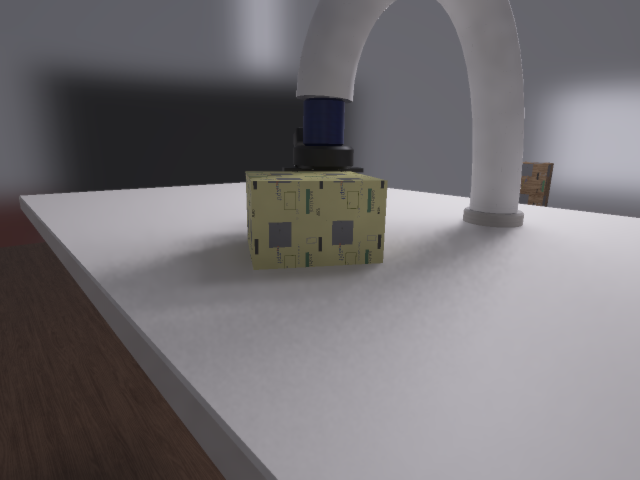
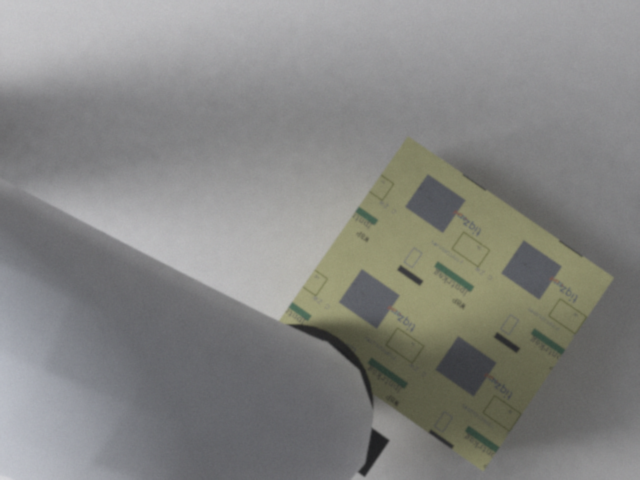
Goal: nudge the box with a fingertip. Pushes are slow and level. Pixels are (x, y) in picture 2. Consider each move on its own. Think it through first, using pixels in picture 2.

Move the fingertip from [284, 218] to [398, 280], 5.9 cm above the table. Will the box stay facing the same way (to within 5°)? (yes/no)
Center of mass: [435, 302]
The line of the push goes through the center of mass.
That leaves almost no lever to turn it.
Answer: yes

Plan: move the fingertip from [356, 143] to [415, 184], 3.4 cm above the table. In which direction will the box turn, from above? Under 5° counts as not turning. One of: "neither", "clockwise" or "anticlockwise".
Center of mass: [435, 302]
Looking along the push, its line passes 5.1 cm left of the center of mass.
Pushing on the left turns it clockwise.
Answer: clockwise

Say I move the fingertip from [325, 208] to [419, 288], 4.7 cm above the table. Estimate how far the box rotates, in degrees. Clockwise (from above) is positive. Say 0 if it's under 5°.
Center of mass: [435, 302]
The line of the push goes through the center of mass.
That leaves almost no lever to turn it.
Answer: 0

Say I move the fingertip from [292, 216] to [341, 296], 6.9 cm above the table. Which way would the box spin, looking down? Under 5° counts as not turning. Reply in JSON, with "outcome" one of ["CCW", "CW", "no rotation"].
Center of mass: [435, 302]
Looking along the push, its line passes 4.5 cm right of the center of mass.
Pushing on the right turns it counterclockwise.
Answer: {"outcome": "CCW"}

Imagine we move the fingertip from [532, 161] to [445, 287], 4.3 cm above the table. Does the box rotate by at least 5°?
Center of mass: [435, 302]
The line of the push goes through the center of mass.
That leaves almost no lever to turn it.
Answer: No.
